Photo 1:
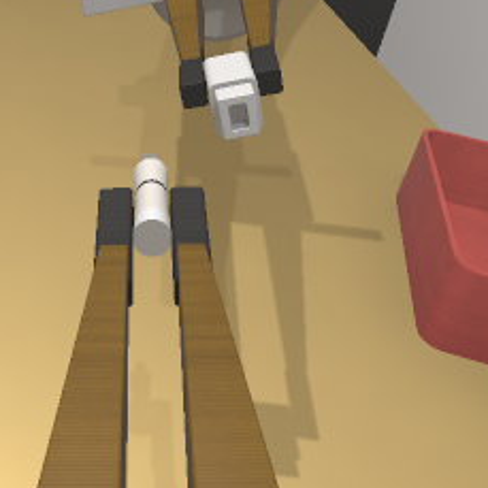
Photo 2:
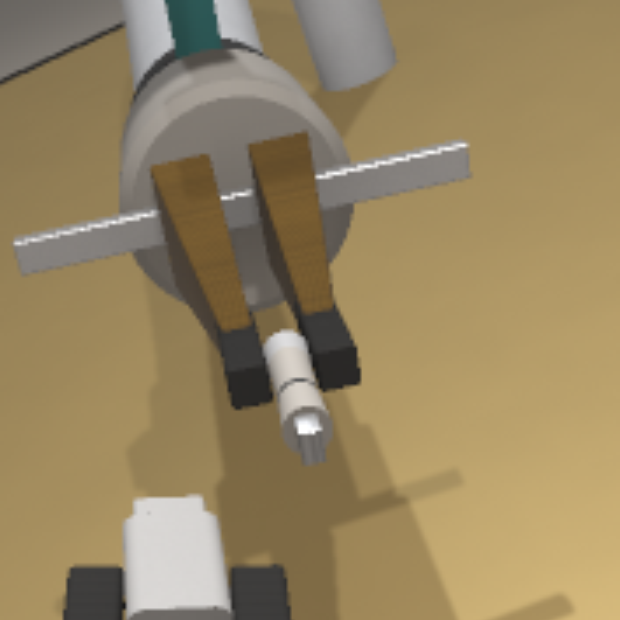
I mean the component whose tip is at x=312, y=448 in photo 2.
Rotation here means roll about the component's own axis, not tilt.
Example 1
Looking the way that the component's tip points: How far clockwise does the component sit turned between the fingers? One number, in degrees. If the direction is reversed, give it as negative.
0
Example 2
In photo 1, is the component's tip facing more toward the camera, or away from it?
away
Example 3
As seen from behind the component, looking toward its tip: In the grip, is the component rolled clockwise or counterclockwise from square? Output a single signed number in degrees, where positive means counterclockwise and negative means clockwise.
0
